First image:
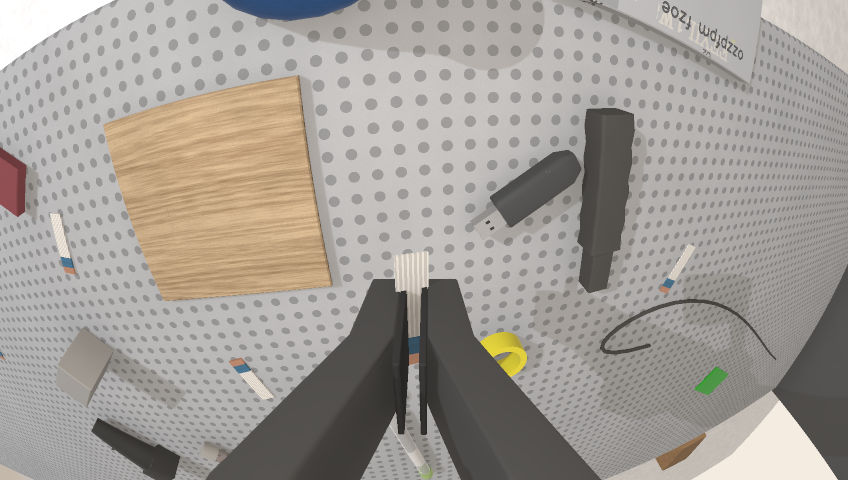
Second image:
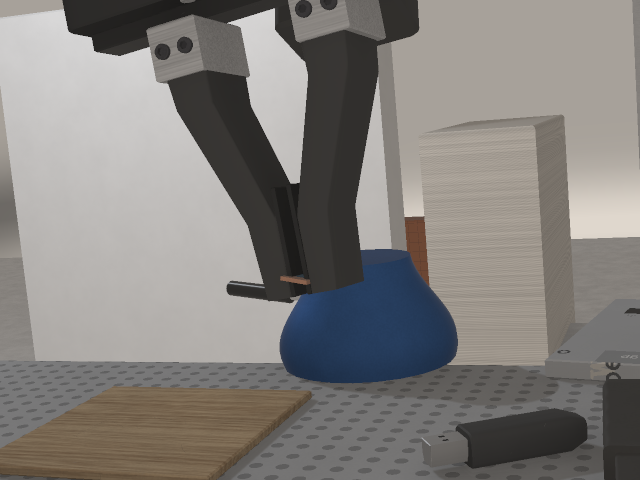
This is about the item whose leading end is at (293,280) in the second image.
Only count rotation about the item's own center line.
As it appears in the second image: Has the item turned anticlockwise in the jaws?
No
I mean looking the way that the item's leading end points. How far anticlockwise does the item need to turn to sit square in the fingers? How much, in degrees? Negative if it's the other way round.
-19
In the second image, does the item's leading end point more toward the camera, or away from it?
Toward
